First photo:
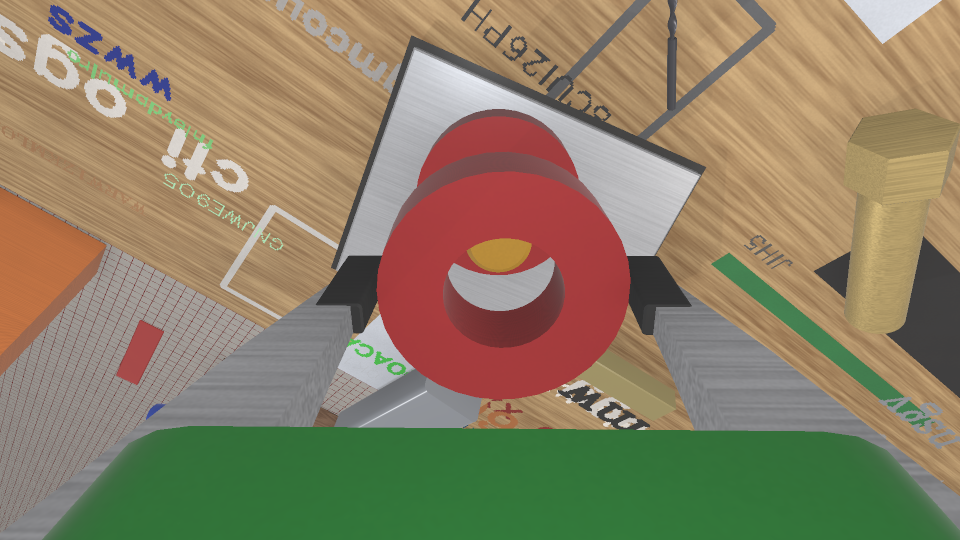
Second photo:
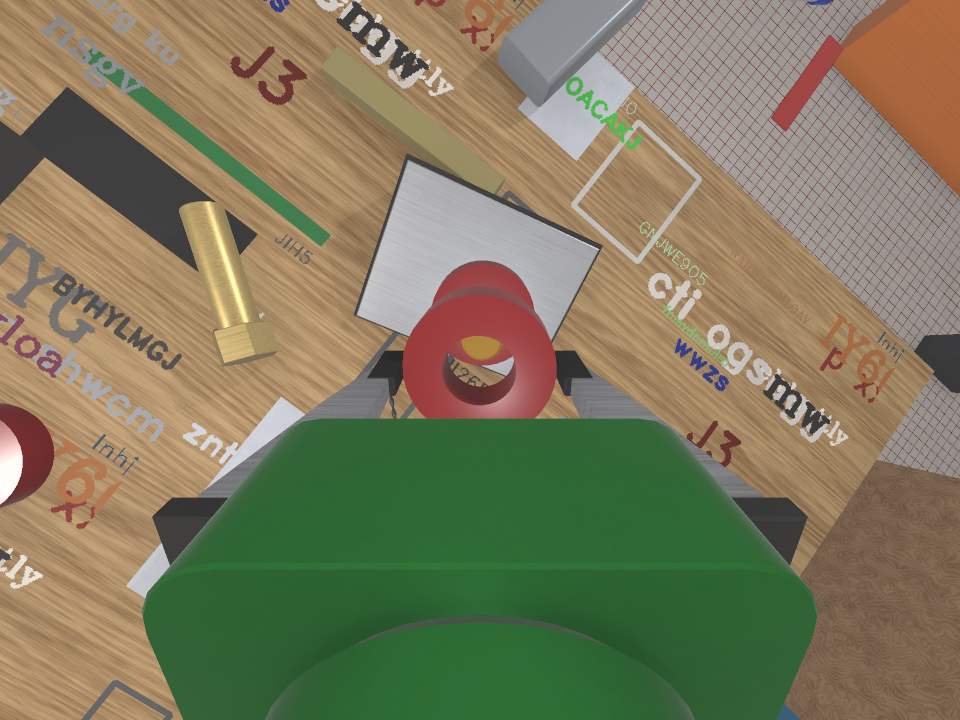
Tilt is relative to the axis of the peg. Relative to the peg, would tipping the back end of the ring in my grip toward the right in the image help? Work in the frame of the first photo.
No
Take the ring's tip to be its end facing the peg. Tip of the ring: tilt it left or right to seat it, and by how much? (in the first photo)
Right by 2°
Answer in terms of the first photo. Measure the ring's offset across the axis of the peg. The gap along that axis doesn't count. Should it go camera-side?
No.
